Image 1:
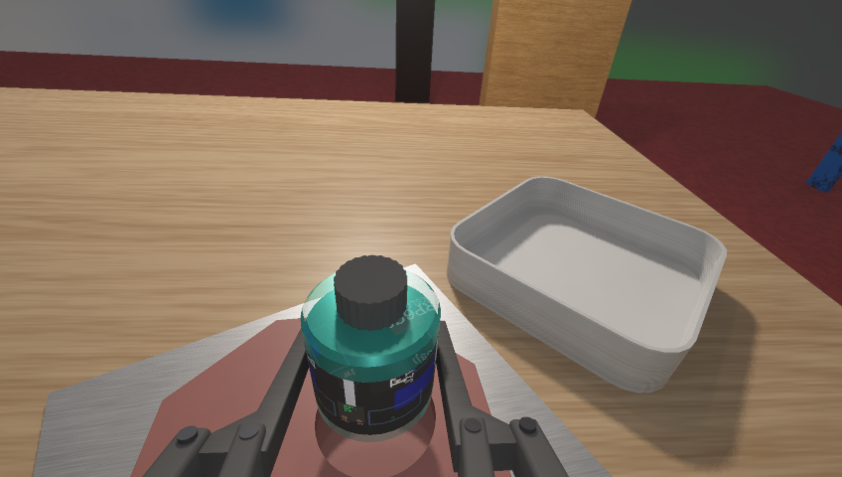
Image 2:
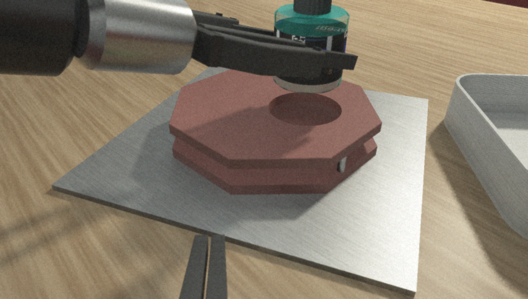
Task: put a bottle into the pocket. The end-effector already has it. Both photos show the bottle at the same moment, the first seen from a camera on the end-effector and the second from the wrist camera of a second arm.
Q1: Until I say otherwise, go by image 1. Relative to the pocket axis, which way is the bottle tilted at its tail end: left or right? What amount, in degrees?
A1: 0°
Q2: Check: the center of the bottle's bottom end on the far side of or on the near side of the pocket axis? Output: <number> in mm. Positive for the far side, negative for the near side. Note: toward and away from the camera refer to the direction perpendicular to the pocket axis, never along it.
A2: 0.0
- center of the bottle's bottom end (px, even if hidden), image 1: (375, 386)
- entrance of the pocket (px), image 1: (376, 414)
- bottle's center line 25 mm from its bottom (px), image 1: (373, 347)
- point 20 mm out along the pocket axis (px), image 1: (375, 387)
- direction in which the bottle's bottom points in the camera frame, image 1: [-0.05, 0.81, 0.58]
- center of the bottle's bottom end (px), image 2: (306, 80)
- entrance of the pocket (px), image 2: (304, 107)
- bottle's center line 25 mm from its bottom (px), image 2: (309, 45)
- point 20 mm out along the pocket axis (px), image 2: (306, 82)
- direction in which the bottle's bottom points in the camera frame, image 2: [-0.01, 0.84, 0.55]
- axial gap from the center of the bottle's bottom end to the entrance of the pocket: 21.1 mm
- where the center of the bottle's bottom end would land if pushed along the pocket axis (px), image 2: (304, 107)
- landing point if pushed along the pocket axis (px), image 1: (376, 414)
